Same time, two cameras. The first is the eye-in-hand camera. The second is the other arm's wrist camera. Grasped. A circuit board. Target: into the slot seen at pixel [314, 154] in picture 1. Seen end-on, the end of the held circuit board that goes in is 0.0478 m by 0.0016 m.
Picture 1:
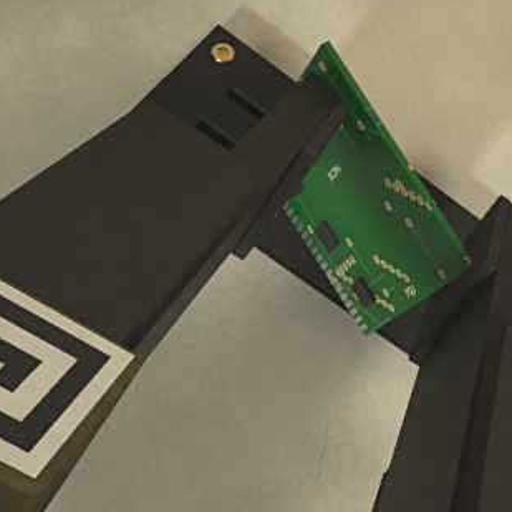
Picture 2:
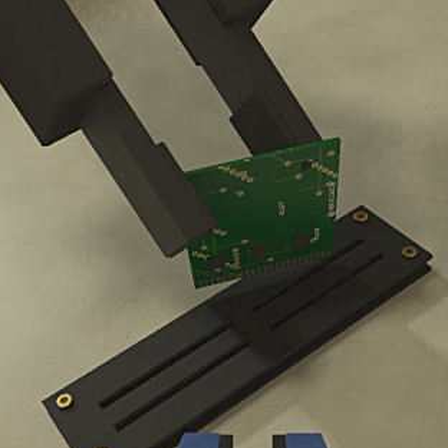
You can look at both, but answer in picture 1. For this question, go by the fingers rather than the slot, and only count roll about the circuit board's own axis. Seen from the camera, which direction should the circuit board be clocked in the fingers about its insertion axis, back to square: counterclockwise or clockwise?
counterclockwise

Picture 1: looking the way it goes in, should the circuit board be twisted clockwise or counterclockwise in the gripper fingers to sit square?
counterclockwise

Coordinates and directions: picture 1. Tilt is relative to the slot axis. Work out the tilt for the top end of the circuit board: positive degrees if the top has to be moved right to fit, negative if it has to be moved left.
-6°

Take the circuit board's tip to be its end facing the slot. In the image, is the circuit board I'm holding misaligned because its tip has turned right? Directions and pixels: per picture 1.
No

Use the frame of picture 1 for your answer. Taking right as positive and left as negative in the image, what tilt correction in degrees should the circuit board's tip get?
6°

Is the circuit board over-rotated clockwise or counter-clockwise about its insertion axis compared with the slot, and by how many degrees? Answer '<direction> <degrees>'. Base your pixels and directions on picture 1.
clockwise 22

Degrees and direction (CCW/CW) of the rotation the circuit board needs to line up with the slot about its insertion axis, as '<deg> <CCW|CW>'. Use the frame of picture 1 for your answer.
22 CCW

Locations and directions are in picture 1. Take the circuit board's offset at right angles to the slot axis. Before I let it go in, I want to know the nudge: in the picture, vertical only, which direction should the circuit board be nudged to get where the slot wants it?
Up

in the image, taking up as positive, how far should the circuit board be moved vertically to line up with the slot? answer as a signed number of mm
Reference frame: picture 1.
+21.9 mm

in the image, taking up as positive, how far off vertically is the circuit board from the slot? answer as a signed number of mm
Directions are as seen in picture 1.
-21.9 mm

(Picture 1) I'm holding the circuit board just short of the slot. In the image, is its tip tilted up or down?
Down

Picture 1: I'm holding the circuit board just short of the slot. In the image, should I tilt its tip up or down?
Up
